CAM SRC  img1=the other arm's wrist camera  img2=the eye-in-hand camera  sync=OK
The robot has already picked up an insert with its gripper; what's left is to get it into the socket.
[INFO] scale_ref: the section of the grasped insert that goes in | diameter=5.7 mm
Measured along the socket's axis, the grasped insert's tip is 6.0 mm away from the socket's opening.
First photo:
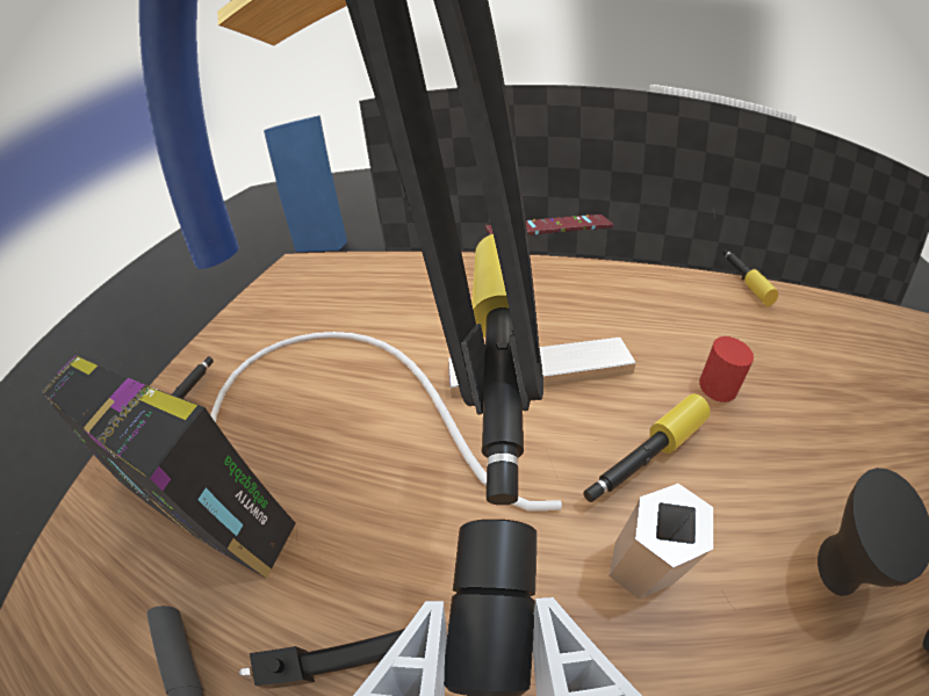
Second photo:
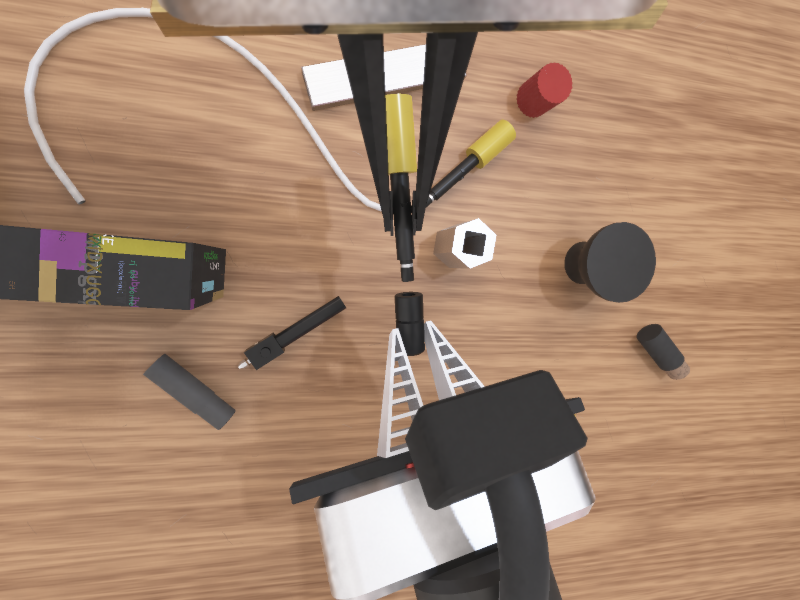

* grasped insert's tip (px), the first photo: (502, 499)
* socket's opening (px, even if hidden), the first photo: (498, 530)
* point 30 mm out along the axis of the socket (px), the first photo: (505, 385)
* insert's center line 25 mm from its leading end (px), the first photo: (502, 386)
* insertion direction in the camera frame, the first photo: [-0.09, 0.73, -0.68]
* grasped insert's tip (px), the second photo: (407, 280)
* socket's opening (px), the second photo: (408, 294)
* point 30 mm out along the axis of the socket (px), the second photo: (405, 225)
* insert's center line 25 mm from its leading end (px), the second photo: (403, 223)
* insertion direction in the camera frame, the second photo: [0.05, 0.97, 0.22]
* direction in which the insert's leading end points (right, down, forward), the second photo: [0.08, 0.97, 0.23]
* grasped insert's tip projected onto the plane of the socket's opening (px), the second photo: (408, 293)
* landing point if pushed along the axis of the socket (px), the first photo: (500, 532)
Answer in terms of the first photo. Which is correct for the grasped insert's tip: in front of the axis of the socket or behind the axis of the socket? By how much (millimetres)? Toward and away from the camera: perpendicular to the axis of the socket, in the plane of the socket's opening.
1.4 mm behind
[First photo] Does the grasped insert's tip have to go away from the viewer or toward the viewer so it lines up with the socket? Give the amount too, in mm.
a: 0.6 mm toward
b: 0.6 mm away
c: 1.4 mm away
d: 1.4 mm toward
d
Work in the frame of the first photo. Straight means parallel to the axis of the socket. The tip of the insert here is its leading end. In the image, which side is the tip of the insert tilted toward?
Right
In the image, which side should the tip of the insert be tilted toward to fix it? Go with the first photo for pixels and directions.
Left
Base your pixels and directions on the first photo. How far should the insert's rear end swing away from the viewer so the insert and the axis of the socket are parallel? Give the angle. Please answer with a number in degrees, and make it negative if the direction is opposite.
0
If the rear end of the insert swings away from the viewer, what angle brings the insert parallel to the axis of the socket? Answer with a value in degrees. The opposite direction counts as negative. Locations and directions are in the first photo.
0
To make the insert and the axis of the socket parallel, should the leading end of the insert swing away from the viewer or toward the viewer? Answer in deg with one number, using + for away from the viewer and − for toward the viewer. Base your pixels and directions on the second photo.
0
